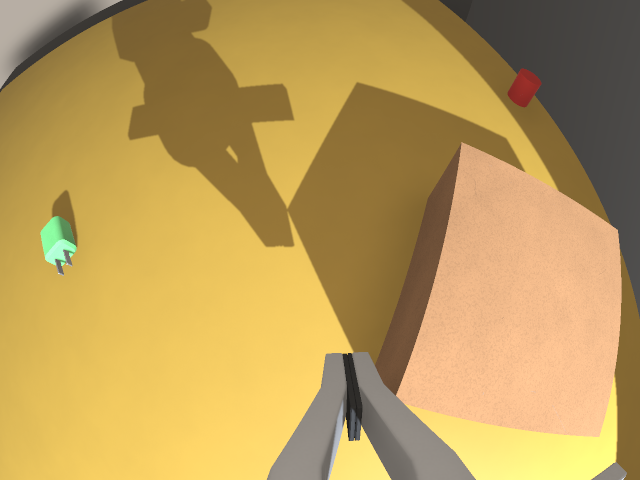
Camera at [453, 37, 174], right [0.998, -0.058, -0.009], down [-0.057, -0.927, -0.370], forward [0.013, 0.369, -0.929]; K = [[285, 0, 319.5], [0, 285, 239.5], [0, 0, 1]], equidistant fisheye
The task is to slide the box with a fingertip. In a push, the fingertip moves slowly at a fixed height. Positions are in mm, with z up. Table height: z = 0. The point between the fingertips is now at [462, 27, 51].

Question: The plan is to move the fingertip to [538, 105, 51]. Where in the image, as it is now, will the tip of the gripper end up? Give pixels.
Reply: [470, 199]

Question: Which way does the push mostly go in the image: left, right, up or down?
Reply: up

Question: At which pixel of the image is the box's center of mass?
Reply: [518, 306]

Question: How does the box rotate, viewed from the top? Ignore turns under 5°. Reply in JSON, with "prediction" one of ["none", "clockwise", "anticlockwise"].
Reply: {"prediction": "clockwise"}

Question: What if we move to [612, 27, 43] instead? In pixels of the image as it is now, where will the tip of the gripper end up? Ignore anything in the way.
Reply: [578, 318]

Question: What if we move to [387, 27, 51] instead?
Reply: [179, 368]

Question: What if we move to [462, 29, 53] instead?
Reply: [347, 366]

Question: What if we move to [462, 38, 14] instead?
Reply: [339, 345]
